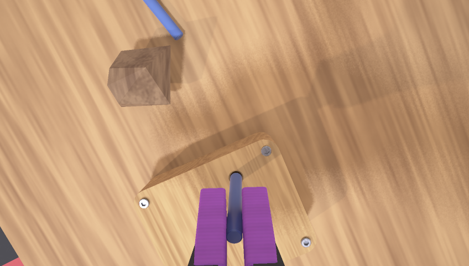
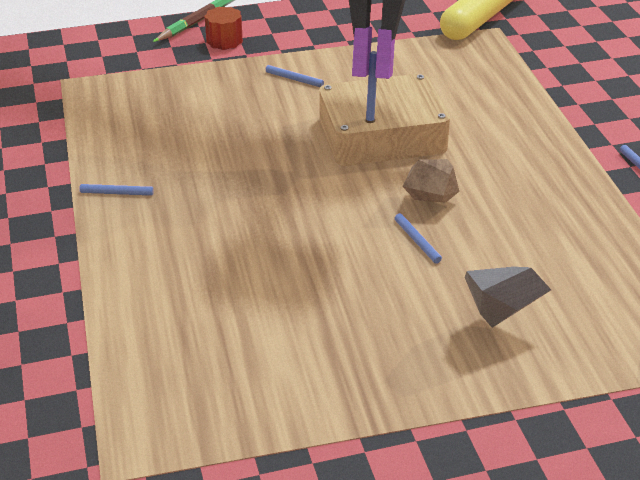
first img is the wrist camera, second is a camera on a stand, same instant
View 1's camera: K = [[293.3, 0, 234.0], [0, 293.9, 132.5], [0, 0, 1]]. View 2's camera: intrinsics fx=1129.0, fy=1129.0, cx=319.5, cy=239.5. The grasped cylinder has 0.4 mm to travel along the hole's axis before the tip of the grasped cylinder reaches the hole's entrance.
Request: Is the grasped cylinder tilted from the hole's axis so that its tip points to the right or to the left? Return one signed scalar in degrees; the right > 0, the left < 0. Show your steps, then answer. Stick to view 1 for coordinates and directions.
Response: Tip at (236, 177)
30 mm back along its center line: (234, 214)
If it were straight, that would be at (235, 203)
The difference has a component of 0.5 px to the left
At about 2.87 px/mm, that's 0.5 / 2.87 = 0.2 mm
Its rear end leans asin(0.2 / 30) = 0° that way
Final answer: 0
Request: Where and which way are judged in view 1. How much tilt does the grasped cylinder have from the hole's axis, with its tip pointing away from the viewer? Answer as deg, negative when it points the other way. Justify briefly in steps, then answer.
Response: If it were straight, the grasped cylinder would be seen about 17° from end-on
It's seen about 25° from end-on
Its rear end leans 25 - 17 = 8° away from the viewer, so its tip points toward the viewer
Final answer: -8
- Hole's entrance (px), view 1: (236, 177)
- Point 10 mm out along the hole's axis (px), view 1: (235, 184)
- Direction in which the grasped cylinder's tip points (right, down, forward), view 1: [0.02, -0.28, 0.96]
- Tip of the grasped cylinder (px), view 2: (370, 119)
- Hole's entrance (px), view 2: (370, 120)
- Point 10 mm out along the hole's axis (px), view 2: (370, 106)
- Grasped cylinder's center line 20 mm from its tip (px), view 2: (371, 89)
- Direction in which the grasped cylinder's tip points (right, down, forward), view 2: [-0.03, 0.85, 0.52]
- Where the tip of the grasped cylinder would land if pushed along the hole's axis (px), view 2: (370, 120)
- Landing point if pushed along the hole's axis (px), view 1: (236, 177)
